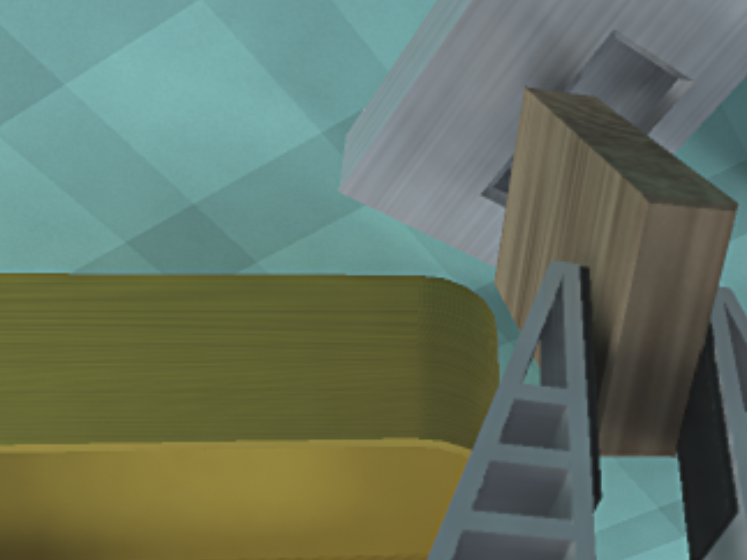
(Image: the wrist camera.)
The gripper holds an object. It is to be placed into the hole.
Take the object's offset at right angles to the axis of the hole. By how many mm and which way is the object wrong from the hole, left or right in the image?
9.5 mm left
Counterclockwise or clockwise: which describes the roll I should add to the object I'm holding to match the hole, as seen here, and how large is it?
Clockwise, 22.6°.
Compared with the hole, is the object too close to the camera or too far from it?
Too far
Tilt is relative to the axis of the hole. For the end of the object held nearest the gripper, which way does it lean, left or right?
right
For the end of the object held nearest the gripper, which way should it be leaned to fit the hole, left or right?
left
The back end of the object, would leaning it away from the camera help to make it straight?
Yes
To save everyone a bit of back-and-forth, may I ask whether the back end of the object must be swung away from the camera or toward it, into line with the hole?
Away
